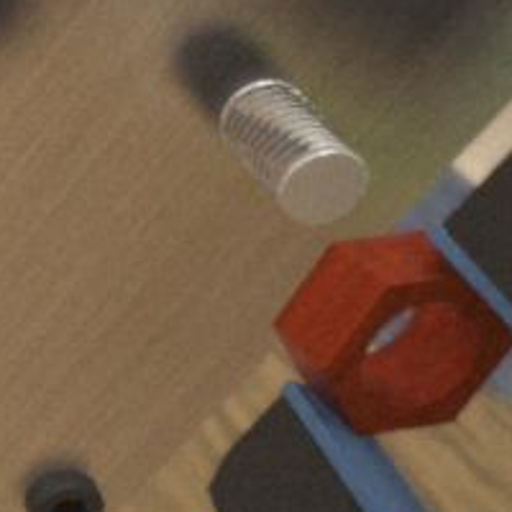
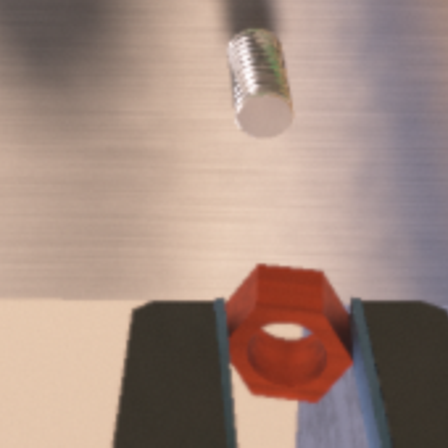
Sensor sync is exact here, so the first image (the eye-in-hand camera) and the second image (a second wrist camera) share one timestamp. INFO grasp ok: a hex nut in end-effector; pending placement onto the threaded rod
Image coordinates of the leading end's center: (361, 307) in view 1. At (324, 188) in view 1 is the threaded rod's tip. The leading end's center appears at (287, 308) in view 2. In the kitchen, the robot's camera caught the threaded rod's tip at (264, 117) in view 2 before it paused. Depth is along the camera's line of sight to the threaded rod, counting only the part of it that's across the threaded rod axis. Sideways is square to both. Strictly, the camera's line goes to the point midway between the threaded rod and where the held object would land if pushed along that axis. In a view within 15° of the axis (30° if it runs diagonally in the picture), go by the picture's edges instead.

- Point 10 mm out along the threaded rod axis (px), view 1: (400, 275)
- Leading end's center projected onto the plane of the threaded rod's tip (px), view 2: (267, 168)
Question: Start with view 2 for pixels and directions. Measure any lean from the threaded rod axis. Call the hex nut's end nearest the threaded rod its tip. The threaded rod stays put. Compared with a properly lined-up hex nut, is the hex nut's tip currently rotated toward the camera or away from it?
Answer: The tip is rotated 6° away from the camera.
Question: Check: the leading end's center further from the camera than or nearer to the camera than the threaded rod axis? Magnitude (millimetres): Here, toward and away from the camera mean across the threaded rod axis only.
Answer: 7 mm further
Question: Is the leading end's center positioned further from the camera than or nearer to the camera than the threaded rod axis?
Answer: Further
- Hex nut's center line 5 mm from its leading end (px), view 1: (420, 355)
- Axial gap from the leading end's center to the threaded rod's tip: 16 mm
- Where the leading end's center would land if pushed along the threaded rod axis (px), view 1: (240, 158)
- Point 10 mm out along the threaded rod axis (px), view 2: (276, 195)
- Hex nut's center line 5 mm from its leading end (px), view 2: (286, 354)
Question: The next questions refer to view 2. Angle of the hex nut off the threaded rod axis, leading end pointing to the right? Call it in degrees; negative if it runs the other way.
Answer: 7
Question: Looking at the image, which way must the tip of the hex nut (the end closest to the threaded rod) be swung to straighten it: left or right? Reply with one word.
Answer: left
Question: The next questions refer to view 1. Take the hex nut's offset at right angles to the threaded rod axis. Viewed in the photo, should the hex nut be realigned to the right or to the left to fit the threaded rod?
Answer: Right
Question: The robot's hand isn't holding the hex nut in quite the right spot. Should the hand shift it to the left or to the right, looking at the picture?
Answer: It should shift it to the right.
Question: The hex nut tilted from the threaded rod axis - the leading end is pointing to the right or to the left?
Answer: Left
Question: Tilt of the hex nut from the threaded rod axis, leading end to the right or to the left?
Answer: Left
